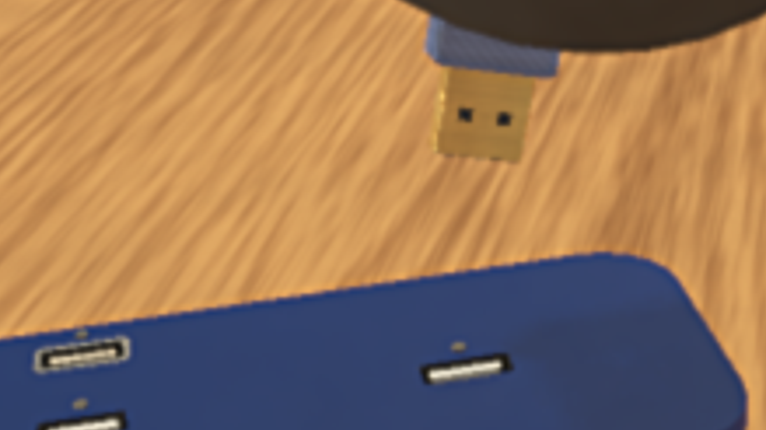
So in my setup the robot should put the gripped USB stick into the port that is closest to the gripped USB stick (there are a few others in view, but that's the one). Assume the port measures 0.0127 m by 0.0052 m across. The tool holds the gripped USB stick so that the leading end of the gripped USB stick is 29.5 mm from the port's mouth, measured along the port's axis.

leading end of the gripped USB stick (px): (474, 154)
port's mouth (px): (466, 368)
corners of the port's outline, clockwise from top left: (417, 365), (507, 351), (515, 370), (424, 385)
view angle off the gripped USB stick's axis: 76.9°
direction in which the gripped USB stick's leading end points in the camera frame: [-0.20, 0.95, 0.23]
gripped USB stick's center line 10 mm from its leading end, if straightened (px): (470, 84)
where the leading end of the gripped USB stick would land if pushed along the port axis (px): (487, 345)
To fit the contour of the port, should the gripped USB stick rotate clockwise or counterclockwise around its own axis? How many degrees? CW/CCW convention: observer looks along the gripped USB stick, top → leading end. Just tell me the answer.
0.0°
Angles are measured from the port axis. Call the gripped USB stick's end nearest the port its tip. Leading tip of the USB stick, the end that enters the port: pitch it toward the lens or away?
Away
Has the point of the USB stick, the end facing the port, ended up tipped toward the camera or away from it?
Toward the camera
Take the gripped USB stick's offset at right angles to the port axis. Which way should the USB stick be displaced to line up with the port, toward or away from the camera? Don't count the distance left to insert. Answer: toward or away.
toward
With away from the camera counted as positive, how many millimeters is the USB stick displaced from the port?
5.6 mm
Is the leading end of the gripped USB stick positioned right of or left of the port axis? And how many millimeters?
3.1 mm right
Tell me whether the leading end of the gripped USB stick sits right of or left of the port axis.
right
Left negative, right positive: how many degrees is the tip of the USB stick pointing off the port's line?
-12.9°
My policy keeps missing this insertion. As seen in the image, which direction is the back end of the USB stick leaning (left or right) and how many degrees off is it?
Right, 12.9 degrees
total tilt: 16.9°
